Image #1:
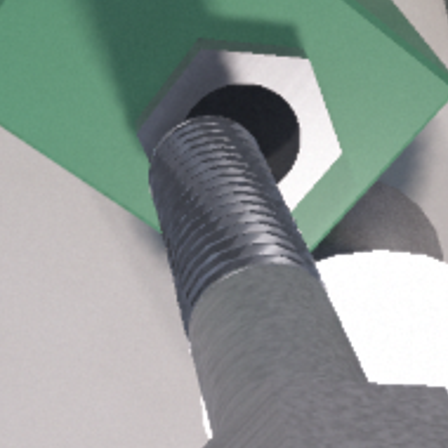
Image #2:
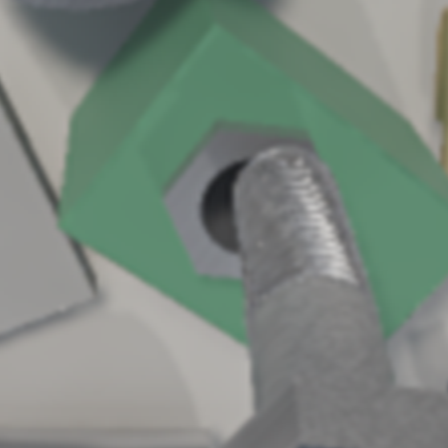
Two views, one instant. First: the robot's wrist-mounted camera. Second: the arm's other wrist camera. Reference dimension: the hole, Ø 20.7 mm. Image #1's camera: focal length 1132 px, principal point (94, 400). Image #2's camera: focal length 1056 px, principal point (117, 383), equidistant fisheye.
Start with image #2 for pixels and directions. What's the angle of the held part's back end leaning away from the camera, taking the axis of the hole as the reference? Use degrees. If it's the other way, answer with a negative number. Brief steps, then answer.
Leading end at (286, 193)
50 mm back along its center line: (312, 328)
If it were straight, that would be at (333, 332)
The difference has a component of 9.2 px towards the camera
At about 5.72 px/mm, that's 9.2 / 5.72 = 1.6 mm
Its back end leans asin(1.6 / 50) = 2° that way, so its leading end points away from the camera
So: -2
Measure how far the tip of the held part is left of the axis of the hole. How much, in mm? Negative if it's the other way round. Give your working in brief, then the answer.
Leading end at (286, 193), hole at (253, 208)
Gap along the axis ≈ 1.6 mm
Pushed straight in, it lands at (285, 190)
Its miss has a component of 35.3 px right
Scale that way ≈ 5.24 px/mm
Offset = 35.3 / 5.24 = 6.7 mm
So: -6.7
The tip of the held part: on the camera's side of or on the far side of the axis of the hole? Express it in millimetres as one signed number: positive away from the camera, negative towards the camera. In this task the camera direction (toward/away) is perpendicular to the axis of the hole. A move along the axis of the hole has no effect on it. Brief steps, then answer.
Image #2: leading end at (286, 193), hole at (253, 208)
Image #1: leading end at (204, 169), hole at (239, 143)
Let g be the gap along the axis, d the offset away from image #2's camera, and s the offset to the right in image #2
s ≈ 6.7 mm
In image #2 it looks -1.2 mm out along the axis: 0.43 g + 0.9 d - 0.03 s = -1.2
In image #1 it looks 2.3 mm out along the axis: 0.38 g - 0.92 d + 0.01 s = 2.3
Solving: g = 1.5 mm, d = -1.8 mm
So: -1.8
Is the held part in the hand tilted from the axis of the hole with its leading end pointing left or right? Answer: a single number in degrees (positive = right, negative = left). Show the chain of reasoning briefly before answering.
Leading end at (286, 193)
50 mm back along its center line: (312, 328)
If it were straight, that would be at (333, 332)
The difference has a component of 18.6 px left
At about 6.77 px/mm, that's 18.6 / 6.77 = 2.7 mm
Its back end leans asin(2.7 / 50) = 3° that way, so its leading end points right
So: +3
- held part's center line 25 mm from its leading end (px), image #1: (228, 235)
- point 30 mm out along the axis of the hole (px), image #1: (261, 219)
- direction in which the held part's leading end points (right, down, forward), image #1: [-0.06, -0.57, 0.82]
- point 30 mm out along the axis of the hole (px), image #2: (274, 284)
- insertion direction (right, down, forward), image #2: [0.00, -0.56, 0.83]
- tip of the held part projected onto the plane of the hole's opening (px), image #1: (204, 165)
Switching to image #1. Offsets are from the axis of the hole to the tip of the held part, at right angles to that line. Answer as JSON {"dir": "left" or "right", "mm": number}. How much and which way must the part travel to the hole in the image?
{"dir": "right", "mm": 6.6}
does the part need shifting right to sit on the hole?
yes
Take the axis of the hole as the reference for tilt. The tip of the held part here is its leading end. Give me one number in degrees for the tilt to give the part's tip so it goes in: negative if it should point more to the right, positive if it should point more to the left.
-3°
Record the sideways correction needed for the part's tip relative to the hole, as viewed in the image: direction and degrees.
Right, 3°
